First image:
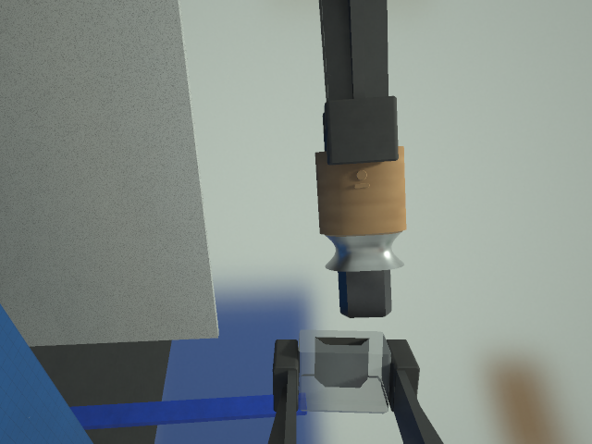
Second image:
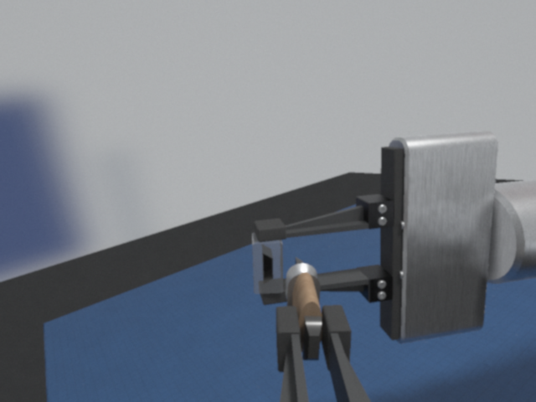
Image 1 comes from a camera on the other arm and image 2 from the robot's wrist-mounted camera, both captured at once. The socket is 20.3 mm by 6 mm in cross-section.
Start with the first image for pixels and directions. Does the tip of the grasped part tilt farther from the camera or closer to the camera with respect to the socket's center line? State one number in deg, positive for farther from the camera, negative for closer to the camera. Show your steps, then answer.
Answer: Tip at (366, 315)
30 mm back along its center line: (362, 222)
If it were straight, that would be at (369, 223)
The difference has a component of 0.5 px farther from the camera
At about 0.55 px/mm, that's 0.5 / 0.55 = 0.9 mm
Its tail end leans asin(0.9 / 30) = 2° that way, so its tip points closer to the camera
=> -2

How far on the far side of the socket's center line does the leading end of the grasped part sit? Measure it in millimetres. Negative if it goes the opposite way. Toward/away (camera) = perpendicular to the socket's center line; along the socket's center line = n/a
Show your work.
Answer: The first image: tip at (366, 315), socket at (342, 341)
The second image: tip at (298, 269), socket at (268, 268)
Let g be the gap along the axis, d the offset away from the first image's camera, and s the offset to the right in the first image
s ≈ 7.7 mm
In the first image it looks 8.4 mm out along the axis: 0.9 g + 0.44 d - 0.01 s = 8.4
In the second image it looks 16.6 mm across the axis (right is positive): -0.98 d + 0.2 s = 16.6
Solving: g = 16.9 mm, d = -15.4 mm
=> -15.4

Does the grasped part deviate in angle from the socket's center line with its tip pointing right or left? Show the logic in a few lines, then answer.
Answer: Tip at (366, 315)
30 mm back along its center line: (362, 222)
If it were straight, that would be at (369, 223)
The difference has a component of 7.5 px left
At about 3.28 px/mm, that's 7.5 / 3.28 = 2.3 mm
Its tail end leans asin(2.3 / 30) = 4° that way, so its tip points right
=> Right
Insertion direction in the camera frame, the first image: [-0.01, 0.99, 0.17]
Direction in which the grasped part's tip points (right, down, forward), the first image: [0.07, 0.99, 0.13]
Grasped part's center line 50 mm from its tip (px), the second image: (309, 325)
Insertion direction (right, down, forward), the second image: [-0.05, -0.22, 0.97]
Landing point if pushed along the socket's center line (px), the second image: (294, 258)
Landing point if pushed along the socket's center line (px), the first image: (364, 364)
